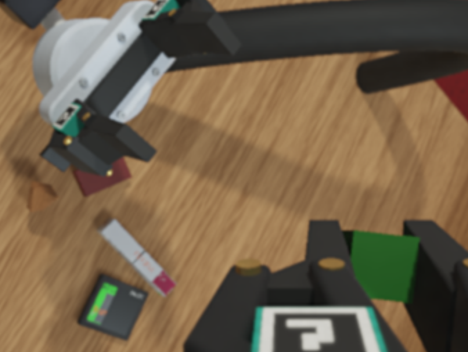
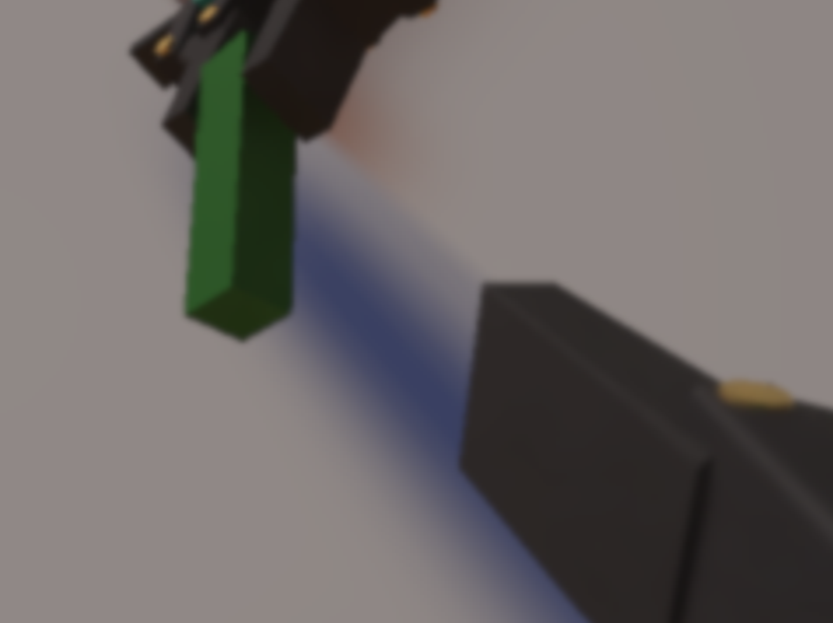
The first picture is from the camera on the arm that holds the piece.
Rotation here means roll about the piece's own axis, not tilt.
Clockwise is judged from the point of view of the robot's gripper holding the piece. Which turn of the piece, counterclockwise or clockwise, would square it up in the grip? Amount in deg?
6.7° counterclockwise
